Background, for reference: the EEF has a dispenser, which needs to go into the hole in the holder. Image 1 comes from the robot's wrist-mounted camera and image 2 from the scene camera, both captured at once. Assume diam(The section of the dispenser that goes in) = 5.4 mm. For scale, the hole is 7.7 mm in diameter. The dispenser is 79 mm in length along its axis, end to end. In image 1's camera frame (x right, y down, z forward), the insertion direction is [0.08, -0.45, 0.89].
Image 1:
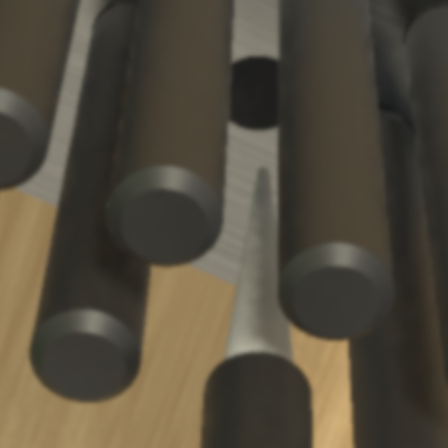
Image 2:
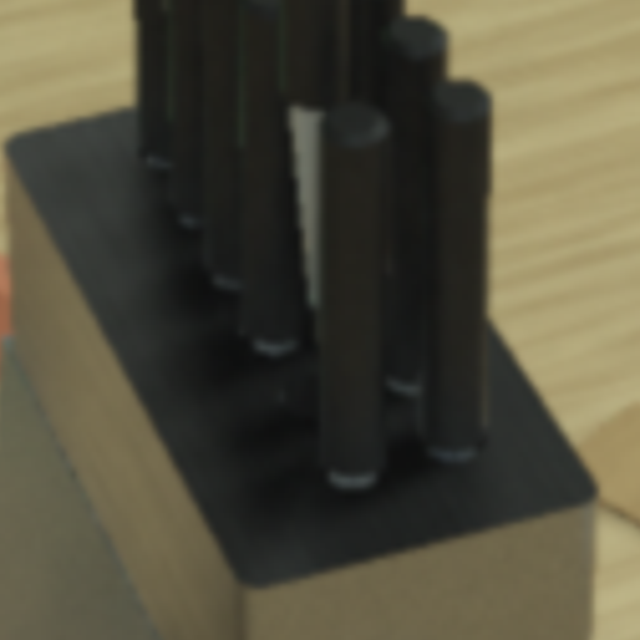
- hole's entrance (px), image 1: [258, 93]
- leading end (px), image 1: [263, 172]
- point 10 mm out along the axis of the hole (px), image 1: [256, 148]
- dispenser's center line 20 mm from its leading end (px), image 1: [259, 309]
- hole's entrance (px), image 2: [312, 395]
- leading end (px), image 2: [316, 305]
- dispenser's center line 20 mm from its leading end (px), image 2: [315, 166]
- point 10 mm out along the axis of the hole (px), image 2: [312, 328]
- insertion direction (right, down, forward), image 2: [0.04, 0.84, 0.55]
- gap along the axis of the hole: 13.9 mm
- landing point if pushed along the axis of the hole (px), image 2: [316, 398]
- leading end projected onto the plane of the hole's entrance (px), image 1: [264, 94]
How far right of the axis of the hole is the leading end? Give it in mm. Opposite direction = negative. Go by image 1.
0.6
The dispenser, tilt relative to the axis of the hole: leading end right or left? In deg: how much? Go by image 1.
0°
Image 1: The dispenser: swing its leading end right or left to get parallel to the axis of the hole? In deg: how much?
0°
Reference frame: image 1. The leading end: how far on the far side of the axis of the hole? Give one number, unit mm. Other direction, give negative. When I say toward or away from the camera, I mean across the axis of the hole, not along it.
0.0
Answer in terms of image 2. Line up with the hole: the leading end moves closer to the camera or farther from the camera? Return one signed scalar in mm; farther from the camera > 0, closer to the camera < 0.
0.4
